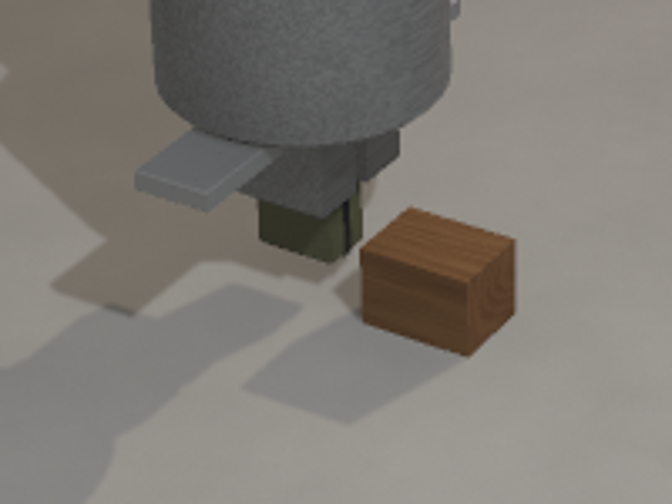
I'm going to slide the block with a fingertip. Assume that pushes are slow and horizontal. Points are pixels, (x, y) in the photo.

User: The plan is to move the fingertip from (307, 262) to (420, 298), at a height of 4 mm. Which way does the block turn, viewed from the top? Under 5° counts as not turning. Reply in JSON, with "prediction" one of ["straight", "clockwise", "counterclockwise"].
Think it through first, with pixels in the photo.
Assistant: In the photo, it goes mostly right.
The center of mass is at (438, 281). Projected to the push's height, it's at (439, 304).
The push's line passes through the center of mass.
Pushing right, through the center of mass, slides it with almost no turn.
Answer: {"prediction": "straight"}
